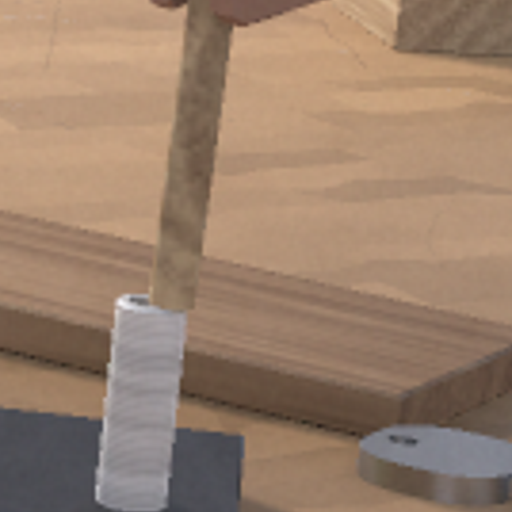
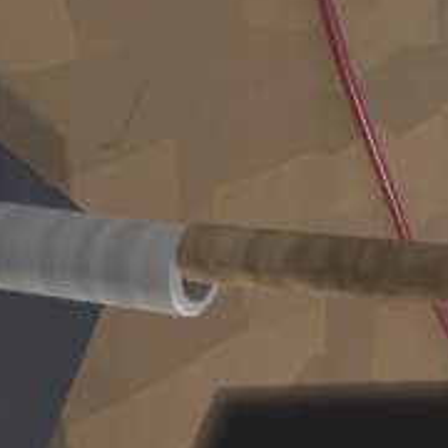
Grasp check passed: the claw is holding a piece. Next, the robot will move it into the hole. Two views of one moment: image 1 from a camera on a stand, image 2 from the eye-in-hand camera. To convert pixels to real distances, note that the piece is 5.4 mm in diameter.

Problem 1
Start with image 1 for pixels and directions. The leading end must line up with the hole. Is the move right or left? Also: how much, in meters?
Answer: 0.0022 m left
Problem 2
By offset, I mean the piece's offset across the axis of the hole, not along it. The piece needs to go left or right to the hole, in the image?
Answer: Left
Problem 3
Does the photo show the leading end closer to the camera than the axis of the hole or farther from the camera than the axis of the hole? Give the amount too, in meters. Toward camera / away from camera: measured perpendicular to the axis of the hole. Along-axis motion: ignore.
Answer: 0.0012 m closer
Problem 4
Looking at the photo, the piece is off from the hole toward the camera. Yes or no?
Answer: Yes
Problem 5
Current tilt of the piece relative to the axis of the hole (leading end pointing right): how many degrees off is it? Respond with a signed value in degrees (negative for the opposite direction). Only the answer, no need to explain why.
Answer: -1
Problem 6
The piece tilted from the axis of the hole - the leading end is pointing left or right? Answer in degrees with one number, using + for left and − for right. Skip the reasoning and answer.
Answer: 1
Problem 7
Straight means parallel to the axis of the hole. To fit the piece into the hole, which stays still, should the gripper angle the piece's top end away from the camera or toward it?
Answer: Angle the top end 2 degrees away from the camera.
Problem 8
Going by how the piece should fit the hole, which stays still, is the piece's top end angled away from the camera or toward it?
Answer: The top end is angled 2 degrees toward the camera.
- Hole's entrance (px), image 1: [152, 301]
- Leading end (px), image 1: [171, 304]
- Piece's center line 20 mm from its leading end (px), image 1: [194, 136]
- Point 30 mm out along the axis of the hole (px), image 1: [180, 47]
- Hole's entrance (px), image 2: [199, 272]
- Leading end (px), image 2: [194, 251]
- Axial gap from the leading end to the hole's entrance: 0.0003 m
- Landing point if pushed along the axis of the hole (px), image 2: [192, 251]
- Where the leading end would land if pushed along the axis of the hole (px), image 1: [171, 306]
